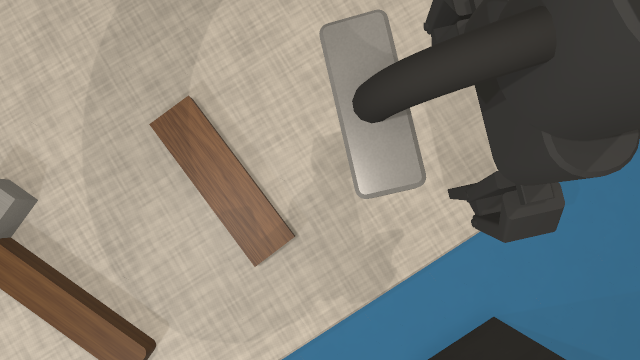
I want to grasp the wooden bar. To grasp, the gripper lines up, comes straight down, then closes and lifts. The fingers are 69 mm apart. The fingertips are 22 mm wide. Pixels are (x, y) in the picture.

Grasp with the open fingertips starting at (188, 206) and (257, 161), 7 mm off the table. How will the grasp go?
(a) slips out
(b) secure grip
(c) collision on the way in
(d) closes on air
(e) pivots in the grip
b
